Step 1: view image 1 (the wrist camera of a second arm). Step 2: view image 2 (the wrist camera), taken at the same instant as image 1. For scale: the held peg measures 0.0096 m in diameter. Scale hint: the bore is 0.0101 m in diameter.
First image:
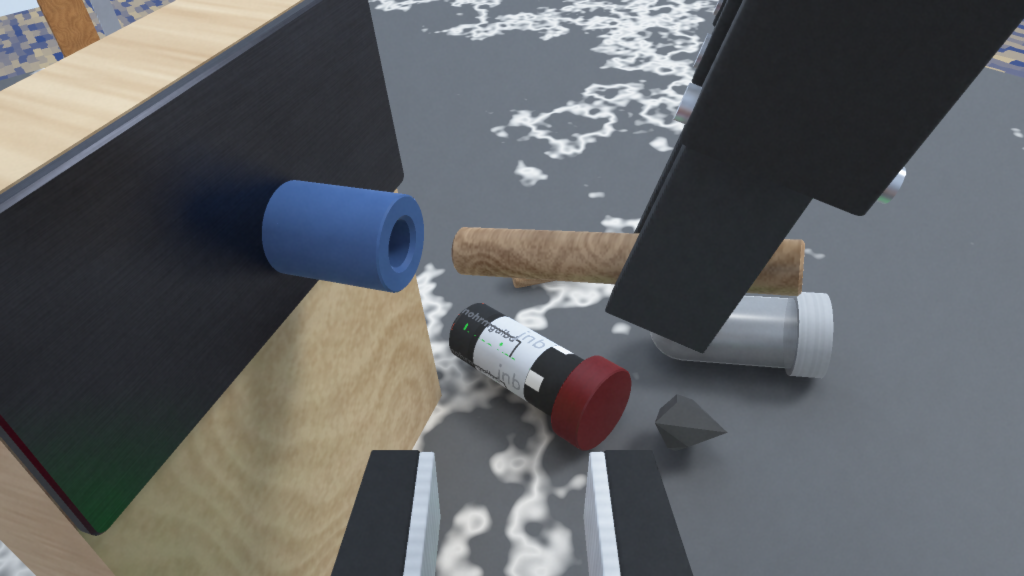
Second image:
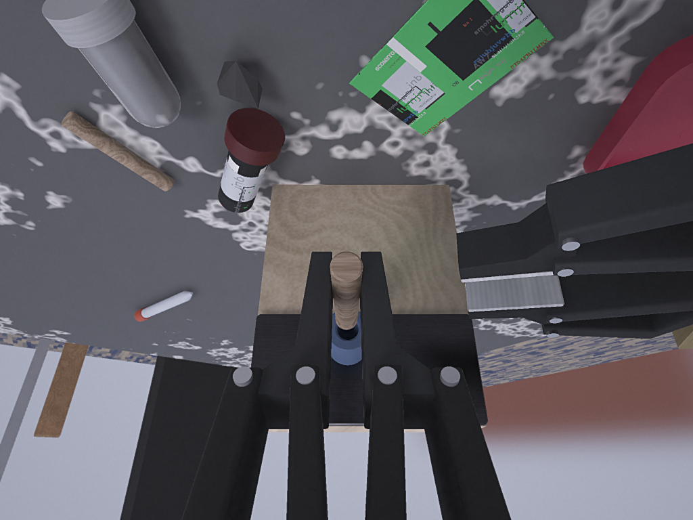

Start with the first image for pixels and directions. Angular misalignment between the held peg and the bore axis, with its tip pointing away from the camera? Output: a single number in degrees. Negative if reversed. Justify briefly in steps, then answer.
If it were straight, the held peg would be seen about 68° from end-on
It's seen about 64° from end-on
Its back end leans 68 - 64 = 4° closer to the camera, so its tip points farther from the camera
Final answer: +4
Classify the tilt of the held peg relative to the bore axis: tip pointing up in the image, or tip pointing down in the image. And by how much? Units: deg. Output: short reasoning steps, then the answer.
Tip at [461, 250]
50 mm back along its center line: [717, 263]
If it were straight, that would be at [715, 289]
The difference has a component of 24.9 px up in the image
At about 5.64 px/mm, that's 24.9 / 5.64 = 4.4 mm
Its back end leans asin(4.4 / 50) = 5° that way, so its tip points down in the image
Final answer: down, 5°
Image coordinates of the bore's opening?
[402, 244]
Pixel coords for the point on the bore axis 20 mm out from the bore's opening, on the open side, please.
[493, 257]
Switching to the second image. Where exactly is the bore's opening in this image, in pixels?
[347, 328]
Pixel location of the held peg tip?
[346, 319]
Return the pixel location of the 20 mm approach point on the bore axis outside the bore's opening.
[348, 313]
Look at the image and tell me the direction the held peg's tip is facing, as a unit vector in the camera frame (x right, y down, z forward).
[0.00, 0.38, 0.93]
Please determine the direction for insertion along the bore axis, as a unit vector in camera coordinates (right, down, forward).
[0.00, 0.48, 0.88]
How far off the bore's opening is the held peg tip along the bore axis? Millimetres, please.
12.8 mm
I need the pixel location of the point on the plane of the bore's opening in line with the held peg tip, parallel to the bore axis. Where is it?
[346, 328]
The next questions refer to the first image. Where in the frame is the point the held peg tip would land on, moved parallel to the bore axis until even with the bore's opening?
[404, 242]
